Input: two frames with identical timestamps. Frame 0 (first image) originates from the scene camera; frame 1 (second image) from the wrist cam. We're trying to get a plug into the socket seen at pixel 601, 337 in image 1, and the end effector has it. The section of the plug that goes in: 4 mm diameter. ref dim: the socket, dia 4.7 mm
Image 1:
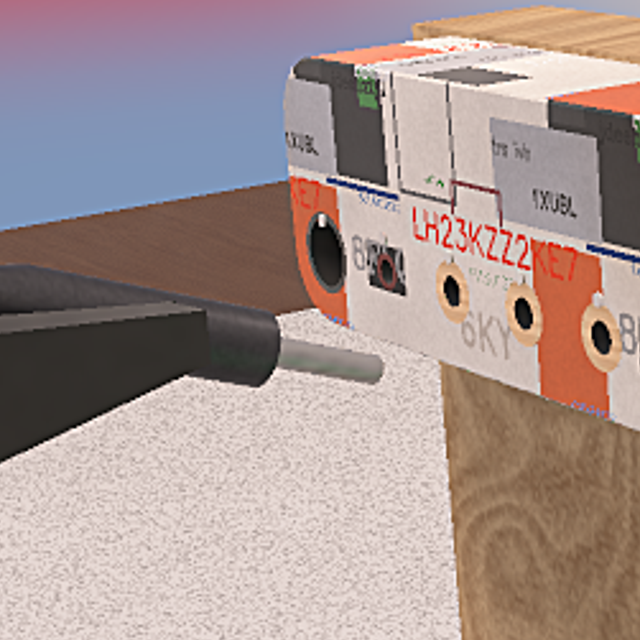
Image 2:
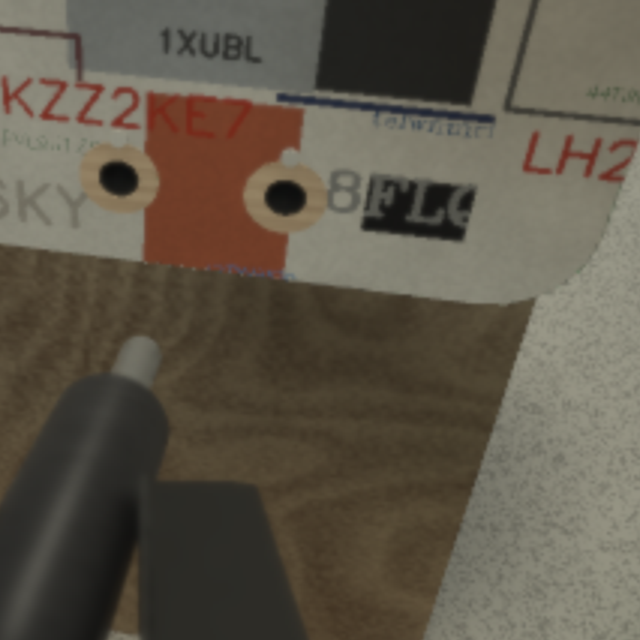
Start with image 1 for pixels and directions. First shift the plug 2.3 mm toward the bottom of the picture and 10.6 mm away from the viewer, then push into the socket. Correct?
No. That move goes the wrong way. Tilt the plug's tail end 19° toward the bottom of the picture and 8° away from the viewer, pivoting on its tip. Move the plug 2.3 mm toward the bottom of the picture and 10.6 mm toward the viewer. Then guide it straight in.
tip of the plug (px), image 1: [378, 370]
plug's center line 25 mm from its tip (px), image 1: [211, 340]
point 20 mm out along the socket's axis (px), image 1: [473, 367]
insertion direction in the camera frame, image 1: [0.83, -0.22, 0.52]
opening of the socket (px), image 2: [285, 197]
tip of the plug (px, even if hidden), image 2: [142, 353]
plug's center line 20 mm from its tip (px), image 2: [105, 438]
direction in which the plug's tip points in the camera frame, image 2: [0.16, -0.43, 0.89]
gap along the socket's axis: 28.1 mm
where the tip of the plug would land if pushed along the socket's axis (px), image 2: [190, 193]
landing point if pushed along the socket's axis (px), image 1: [557, 330]
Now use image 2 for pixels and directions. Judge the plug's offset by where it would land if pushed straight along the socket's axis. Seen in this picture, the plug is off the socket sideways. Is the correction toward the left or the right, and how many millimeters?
Toward the right, 10.6 mm
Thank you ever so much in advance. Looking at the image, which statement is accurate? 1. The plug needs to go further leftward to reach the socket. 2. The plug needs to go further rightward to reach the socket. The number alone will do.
2
